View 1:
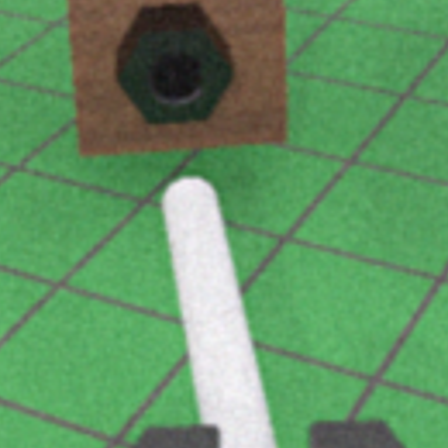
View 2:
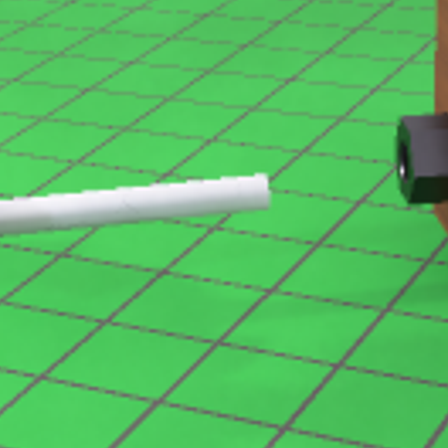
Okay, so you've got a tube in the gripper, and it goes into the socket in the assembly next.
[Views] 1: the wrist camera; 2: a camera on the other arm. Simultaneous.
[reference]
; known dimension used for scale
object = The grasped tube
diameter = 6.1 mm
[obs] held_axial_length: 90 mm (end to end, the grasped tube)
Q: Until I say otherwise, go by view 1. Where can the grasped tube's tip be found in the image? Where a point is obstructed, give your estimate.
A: [189, 201]
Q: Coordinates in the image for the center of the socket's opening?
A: [175, 78]
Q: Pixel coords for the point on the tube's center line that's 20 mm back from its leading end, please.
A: [211, 304]
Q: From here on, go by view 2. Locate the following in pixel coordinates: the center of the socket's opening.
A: [404, 160]
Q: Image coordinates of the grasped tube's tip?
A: [266, 192]
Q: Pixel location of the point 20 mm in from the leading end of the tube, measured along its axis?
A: [151, 203]
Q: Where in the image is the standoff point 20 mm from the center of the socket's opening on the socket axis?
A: [289, 170]
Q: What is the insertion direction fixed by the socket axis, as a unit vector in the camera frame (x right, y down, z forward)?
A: [1.00, -0.09, 0.04]
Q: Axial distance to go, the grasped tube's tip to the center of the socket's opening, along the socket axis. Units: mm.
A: 24.1 mm
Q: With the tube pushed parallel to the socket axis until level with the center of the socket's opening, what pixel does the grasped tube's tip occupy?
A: [404, 180]
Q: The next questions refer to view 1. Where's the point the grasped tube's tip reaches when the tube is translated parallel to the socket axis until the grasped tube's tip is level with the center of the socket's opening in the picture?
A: [177, 103]
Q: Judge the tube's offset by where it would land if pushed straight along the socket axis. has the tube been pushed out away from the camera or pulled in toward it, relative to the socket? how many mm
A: pushed out away from the camera, 3.6 mm
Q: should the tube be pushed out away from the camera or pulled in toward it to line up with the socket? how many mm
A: pulled in toward the camera, 3.6 mm
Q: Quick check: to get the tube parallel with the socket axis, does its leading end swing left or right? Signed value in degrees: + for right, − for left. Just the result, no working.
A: 2.7
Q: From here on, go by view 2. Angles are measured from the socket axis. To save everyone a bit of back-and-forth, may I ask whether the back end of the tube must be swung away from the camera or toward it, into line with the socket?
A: Away
